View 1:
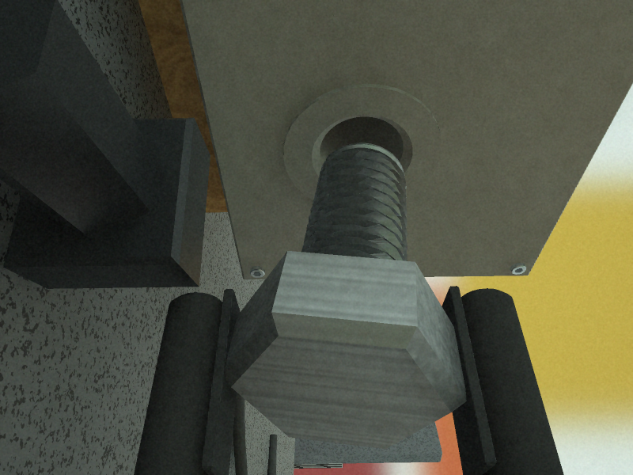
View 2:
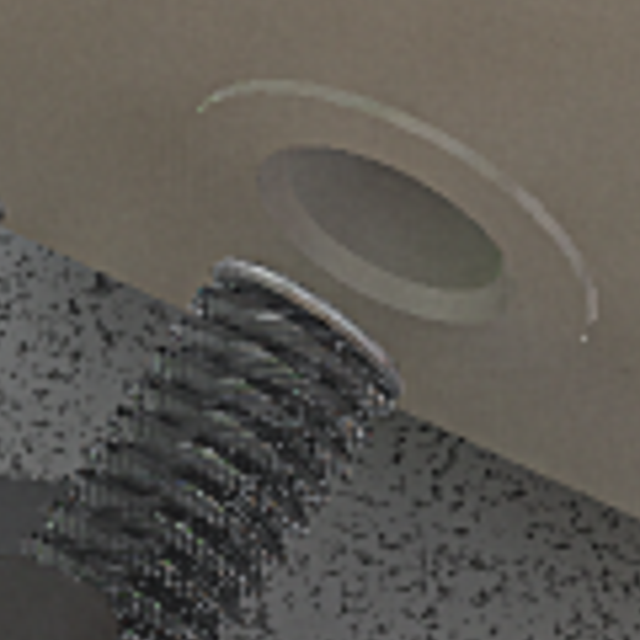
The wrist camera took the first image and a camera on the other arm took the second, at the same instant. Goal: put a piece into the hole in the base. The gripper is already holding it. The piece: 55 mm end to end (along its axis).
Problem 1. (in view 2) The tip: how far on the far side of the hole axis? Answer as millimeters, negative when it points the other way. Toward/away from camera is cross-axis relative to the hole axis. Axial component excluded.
1.1
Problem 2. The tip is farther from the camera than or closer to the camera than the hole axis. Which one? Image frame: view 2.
farther
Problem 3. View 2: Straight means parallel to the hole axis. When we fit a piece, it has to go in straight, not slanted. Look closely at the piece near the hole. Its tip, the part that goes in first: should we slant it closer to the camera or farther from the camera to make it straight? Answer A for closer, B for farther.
B
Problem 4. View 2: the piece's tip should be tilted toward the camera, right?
no
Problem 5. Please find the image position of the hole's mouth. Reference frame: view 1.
[362, 157]
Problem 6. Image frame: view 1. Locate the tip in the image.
[362, 178]
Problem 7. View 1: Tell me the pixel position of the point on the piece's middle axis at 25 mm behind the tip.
[354, 254]
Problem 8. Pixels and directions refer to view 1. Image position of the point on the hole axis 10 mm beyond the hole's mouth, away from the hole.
[364, 185]
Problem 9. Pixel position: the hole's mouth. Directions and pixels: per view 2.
[384, 236]
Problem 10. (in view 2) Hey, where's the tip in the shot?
[312, 323]
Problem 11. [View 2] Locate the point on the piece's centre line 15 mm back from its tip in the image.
[213, 465]
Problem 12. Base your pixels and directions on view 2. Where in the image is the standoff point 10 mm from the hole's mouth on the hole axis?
[332, 330]
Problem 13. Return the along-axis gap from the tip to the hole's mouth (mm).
9.9
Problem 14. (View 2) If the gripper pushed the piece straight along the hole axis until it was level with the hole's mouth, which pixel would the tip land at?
[363, 231]
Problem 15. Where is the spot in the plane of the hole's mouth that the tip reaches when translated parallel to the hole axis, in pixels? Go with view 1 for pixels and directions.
[359, 150]
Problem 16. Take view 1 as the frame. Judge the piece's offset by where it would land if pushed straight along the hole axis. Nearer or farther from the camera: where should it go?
farther
